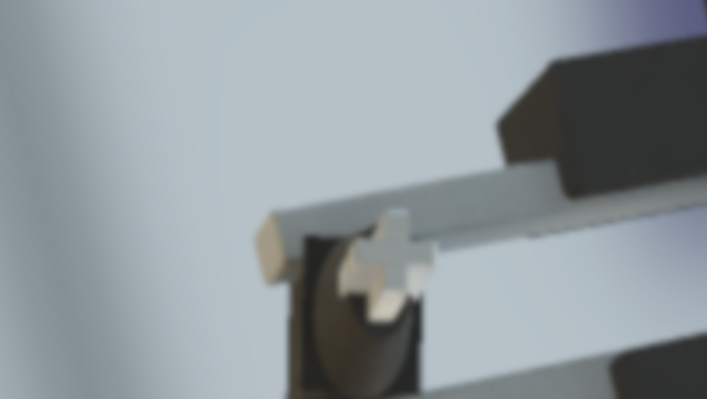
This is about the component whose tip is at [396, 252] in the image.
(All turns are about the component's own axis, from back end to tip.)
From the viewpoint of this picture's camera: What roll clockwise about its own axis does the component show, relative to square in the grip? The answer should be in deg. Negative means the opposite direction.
15
